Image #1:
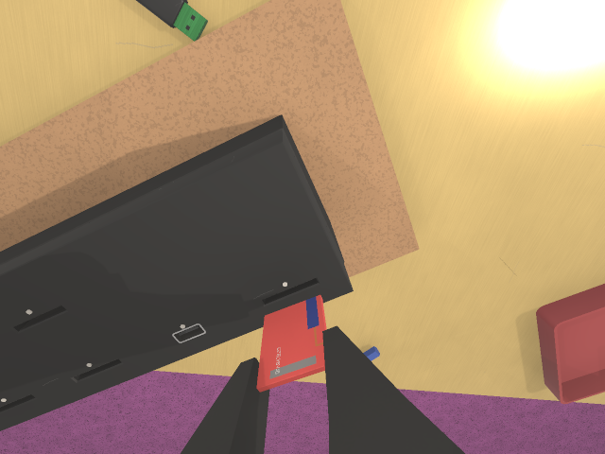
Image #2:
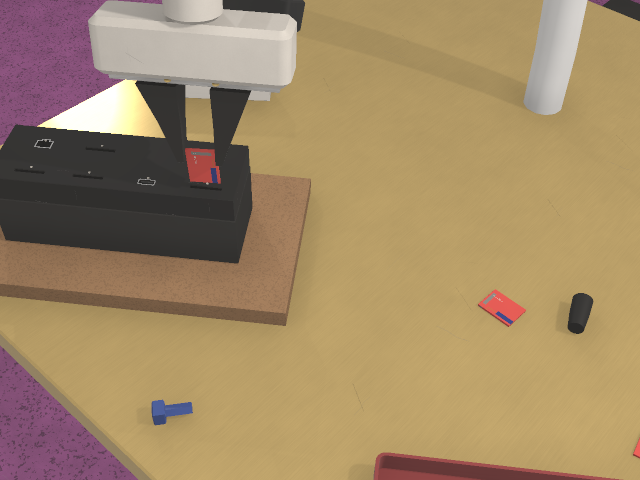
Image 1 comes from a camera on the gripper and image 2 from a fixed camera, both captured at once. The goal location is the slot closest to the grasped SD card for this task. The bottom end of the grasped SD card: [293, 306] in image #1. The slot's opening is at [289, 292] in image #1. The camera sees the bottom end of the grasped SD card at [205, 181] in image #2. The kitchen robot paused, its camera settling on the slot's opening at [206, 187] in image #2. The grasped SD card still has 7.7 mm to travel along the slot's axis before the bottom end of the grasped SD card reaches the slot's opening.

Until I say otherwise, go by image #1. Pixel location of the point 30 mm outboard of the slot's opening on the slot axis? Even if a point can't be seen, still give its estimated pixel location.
[292, 350]
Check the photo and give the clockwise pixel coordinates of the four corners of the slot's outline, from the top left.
[261, 301], [315, 278], [318, 283], [264, 305]
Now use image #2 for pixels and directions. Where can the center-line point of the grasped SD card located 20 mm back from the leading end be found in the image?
[202, 161]
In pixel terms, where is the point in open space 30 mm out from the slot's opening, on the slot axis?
[202, 158]
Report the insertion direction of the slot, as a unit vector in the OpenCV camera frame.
[-0.02, 0.69, 0.72]
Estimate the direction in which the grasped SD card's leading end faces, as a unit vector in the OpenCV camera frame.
[0.01, 0.70, 0.71]
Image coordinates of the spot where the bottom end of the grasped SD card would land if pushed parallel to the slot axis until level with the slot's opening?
[206, 188]
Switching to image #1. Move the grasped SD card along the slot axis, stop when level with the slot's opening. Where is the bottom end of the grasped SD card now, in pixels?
[292, 294]
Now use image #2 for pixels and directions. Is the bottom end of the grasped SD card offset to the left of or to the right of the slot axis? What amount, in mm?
0.0 mm
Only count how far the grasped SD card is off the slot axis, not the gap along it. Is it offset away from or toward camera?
Toward
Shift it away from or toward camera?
Away
